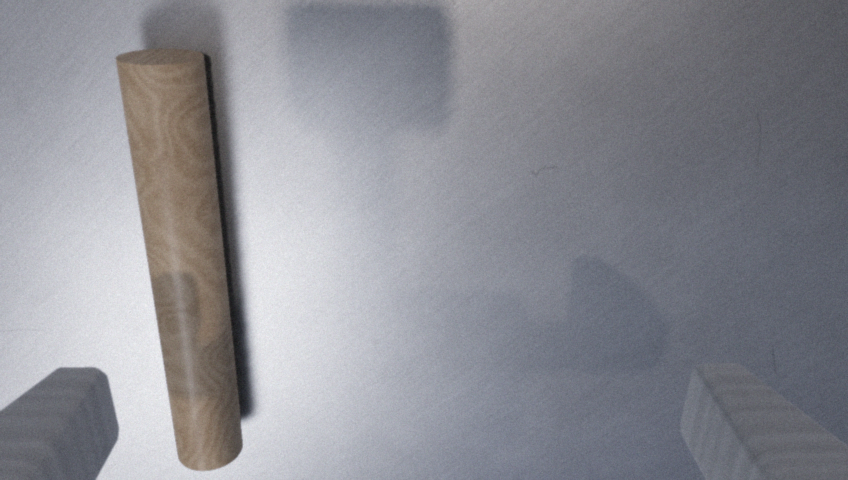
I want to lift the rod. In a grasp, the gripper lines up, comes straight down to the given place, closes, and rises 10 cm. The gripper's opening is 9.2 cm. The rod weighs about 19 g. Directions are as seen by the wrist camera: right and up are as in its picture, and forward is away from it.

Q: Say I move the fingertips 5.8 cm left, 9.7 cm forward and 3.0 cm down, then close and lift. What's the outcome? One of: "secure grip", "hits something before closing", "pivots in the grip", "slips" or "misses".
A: secure grip

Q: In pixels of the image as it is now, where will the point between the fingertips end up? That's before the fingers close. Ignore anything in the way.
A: [219, 425]

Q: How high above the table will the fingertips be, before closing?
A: 0.5 cm
